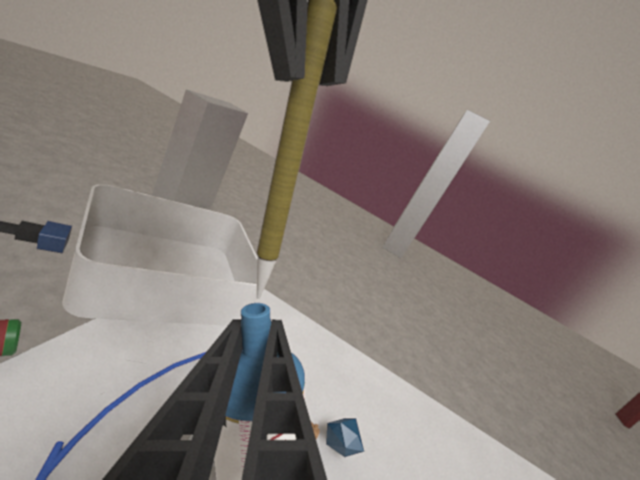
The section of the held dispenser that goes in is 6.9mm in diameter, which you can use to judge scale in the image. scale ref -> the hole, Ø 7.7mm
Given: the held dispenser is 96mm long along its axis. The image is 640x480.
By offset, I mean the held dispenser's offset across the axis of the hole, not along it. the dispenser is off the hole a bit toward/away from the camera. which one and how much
toward, 3 mm
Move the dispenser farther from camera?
Yes
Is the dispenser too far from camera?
No
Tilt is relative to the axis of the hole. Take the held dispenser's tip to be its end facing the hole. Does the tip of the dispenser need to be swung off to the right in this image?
Yes.
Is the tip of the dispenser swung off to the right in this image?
No.
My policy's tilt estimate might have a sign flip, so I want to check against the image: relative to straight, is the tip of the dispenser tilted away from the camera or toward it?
The tip is tilted away from the camera.
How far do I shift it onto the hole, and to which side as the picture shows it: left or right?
1 mm to the left
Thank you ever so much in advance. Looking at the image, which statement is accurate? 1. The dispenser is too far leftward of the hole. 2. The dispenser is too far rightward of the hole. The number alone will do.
2
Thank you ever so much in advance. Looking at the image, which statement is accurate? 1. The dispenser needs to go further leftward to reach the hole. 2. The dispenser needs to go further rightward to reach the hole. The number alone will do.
1
